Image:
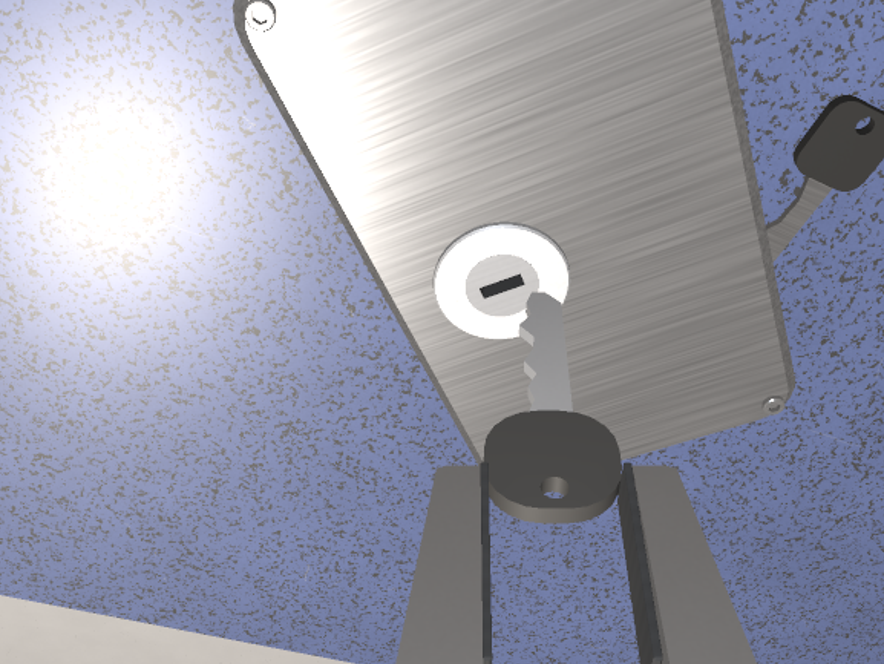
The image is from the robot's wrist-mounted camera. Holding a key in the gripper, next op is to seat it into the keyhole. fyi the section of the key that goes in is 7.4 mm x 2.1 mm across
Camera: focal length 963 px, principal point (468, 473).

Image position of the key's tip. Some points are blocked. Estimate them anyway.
(537, 297)
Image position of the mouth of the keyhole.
(502, 286)
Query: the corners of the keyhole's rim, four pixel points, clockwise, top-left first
(478, 288), (520, 273), (525, 284), (484, 298)
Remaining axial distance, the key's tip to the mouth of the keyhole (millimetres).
8 mm
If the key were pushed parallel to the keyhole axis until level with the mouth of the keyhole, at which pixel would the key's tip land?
(533, 270)
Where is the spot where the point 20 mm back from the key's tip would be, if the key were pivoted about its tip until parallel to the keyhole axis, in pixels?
(549, 372)
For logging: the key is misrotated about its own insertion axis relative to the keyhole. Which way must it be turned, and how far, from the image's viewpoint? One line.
counterclockwise 21.5 degrees
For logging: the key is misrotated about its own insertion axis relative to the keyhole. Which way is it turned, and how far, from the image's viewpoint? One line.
clockwise 21.5 degrees
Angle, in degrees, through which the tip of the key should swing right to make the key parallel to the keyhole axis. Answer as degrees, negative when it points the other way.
-2.4
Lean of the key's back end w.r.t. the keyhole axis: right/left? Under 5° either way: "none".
none
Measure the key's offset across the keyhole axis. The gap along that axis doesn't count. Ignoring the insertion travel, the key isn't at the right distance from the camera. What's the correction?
Move it farther from the camera.
